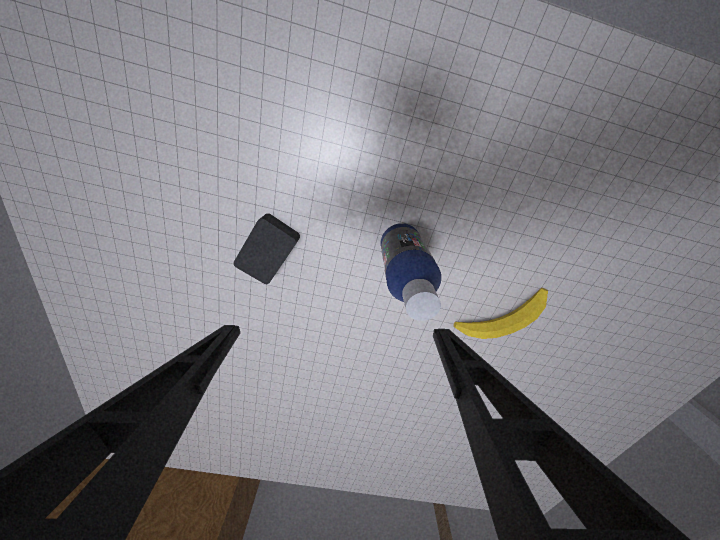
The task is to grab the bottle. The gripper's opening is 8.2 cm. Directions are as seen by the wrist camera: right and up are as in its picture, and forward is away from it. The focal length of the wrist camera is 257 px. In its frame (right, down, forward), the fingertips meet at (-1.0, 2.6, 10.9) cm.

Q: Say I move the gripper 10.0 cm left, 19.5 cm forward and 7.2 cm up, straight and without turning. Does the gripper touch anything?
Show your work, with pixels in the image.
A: Path of the gripper's tip: (336, 330) to (266, 231)
Height above the table: 22.8 cm to 2.3 cm
Nothing is in the way.
Answer: No.
